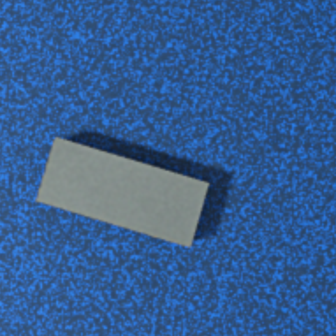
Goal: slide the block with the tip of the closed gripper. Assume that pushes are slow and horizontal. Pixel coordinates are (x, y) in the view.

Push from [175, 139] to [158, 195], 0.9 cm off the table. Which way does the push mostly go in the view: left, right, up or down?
down

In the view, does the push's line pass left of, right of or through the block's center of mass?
Right of it

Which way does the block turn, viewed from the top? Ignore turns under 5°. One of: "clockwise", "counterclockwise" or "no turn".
clockwise
